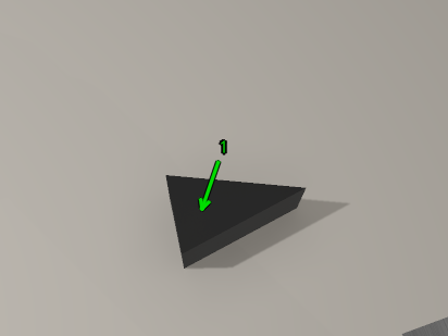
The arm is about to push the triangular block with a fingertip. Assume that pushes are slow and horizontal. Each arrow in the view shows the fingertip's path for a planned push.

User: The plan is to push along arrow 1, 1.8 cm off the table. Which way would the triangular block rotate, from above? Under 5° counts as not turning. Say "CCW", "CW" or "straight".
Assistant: CCW
